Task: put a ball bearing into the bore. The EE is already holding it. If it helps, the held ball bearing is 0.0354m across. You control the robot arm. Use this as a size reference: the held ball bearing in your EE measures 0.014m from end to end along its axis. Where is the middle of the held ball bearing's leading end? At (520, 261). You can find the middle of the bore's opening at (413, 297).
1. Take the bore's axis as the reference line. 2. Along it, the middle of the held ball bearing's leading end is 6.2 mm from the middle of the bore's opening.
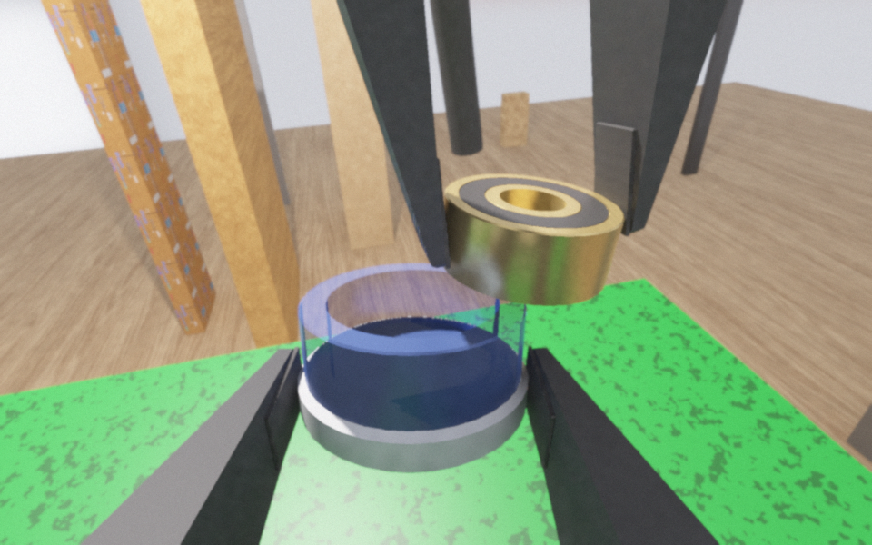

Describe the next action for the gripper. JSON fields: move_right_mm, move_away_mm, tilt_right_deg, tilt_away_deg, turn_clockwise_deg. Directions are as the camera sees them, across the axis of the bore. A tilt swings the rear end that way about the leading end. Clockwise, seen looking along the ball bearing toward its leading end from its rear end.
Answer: {"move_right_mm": -22.4, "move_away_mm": -7.2, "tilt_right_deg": -5, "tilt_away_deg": 8, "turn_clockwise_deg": 0}
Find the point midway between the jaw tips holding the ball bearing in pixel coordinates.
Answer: (527, 241)
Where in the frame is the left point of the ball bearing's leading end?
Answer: (439, 252)
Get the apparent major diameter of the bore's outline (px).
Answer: 174 px
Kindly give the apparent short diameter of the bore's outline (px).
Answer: 68 px
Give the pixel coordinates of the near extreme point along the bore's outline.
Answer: (400, 337)
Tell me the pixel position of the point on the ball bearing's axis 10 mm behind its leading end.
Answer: (529, 218)
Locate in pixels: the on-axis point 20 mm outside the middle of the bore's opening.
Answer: (412, 202)
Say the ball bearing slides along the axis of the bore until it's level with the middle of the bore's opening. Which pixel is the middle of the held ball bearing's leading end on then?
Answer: (518, 288)
